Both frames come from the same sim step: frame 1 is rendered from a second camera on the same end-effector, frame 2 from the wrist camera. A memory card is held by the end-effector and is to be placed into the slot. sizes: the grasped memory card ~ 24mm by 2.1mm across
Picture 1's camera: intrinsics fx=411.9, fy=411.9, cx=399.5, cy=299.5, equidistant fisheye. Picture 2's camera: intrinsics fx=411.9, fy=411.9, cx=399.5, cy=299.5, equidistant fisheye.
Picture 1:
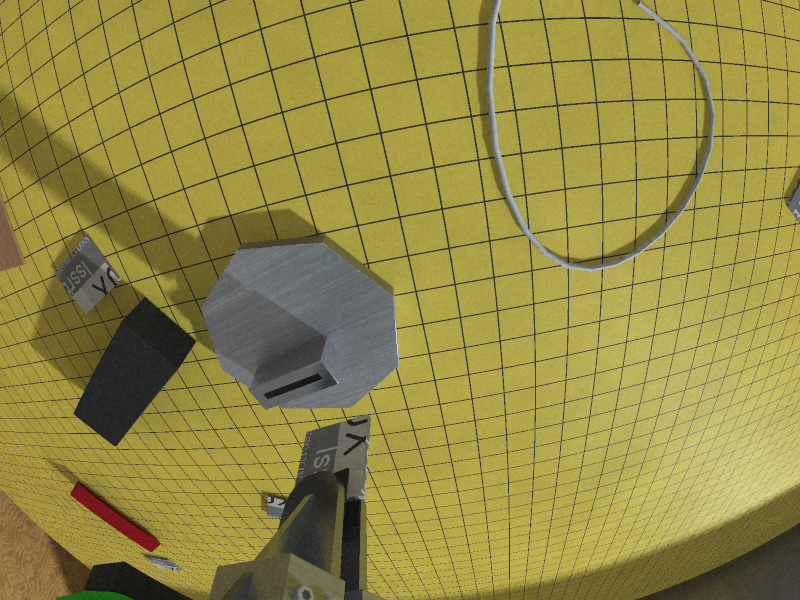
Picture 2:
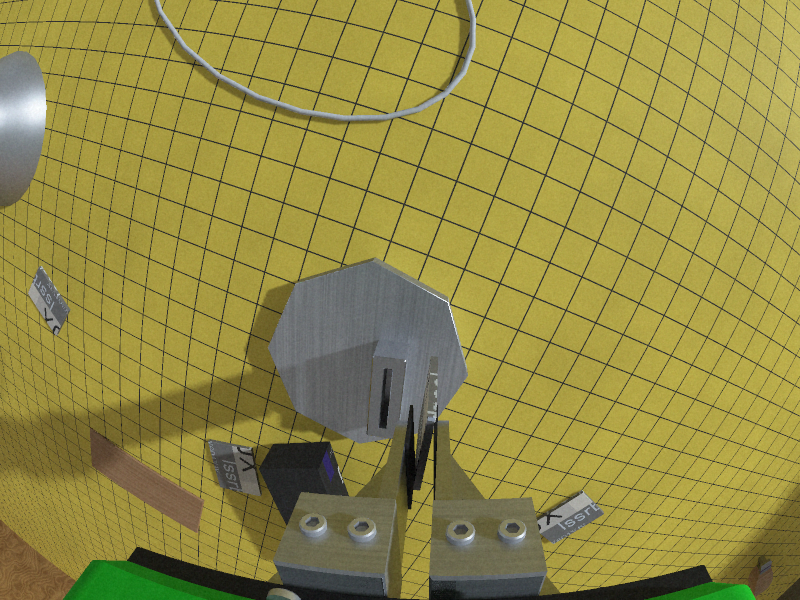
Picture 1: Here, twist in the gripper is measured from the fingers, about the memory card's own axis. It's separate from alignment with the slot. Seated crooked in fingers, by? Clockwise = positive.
+10°
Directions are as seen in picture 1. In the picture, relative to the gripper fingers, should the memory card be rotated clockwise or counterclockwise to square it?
It should be rotated counterclockwise.
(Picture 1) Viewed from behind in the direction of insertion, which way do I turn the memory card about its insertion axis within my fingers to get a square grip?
Anticlockwise
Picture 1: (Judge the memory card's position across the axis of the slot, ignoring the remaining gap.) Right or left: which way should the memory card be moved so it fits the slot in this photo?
left
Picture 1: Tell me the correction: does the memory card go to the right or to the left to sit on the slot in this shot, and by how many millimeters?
To the left, 19 millimeters
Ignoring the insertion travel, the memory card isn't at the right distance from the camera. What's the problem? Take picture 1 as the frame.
It's too far from the camera.
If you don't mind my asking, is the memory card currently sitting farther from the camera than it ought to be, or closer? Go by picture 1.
farther
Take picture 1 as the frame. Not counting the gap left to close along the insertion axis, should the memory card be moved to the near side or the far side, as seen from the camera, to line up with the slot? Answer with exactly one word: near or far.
near
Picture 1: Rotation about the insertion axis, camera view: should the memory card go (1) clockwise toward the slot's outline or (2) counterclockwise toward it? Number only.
2
